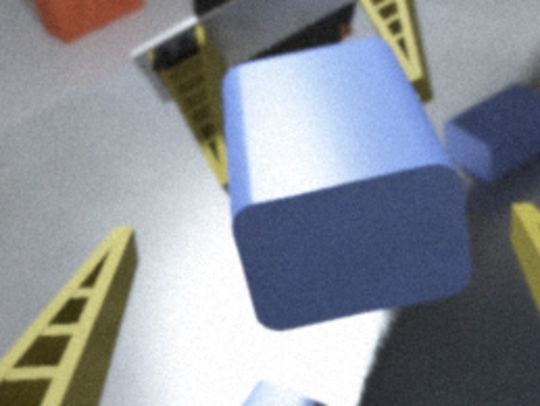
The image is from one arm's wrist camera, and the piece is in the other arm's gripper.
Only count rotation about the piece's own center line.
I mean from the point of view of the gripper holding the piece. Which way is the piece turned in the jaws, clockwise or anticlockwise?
anticlockwise

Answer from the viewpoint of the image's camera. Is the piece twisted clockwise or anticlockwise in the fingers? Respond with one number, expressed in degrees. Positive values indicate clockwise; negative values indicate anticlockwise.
+18
